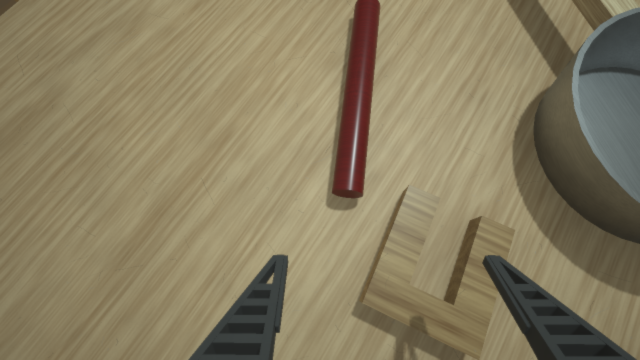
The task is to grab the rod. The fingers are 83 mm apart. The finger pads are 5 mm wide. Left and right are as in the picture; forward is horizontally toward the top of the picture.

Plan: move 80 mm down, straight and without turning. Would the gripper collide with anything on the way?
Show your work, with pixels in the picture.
Path of the gripper's tip: (385, 258) to (362, 265)
Height above the table: 77 mm to -3 mm
After 68 mm, a finger hits the U-shaped part at (458, 289).
Answer: Yes.

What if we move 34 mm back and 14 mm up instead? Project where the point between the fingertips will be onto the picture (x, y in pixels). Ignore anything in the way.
(399, 355)

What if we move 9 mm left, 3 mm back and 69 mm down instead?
(350, 269)
